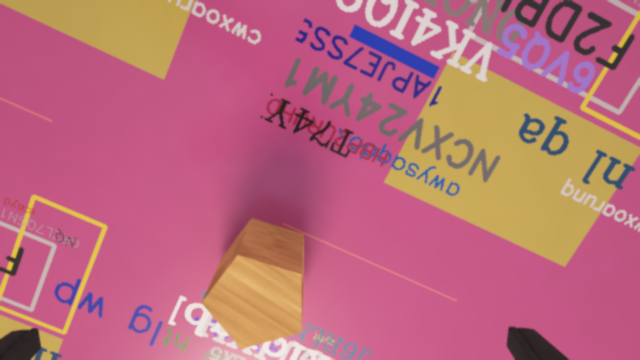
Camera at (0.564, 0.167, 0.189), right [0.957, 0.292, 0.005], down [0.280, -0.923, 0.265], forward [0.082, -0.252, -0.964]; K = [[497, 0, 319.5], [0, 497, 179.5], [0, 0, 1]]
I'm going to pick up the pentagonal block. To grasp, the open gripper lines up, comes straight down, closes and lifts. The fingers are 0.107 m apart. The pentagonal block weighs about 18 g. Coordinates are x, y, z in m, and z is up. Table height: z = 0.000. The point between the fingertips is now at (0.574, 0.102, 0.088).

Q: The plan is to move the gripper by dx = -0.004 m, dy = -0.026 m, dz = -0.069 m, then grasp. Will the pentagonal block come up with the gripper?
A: Yes.

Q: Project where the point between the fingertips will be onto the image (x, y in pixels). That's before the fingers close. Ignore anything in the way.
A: (260, 288)
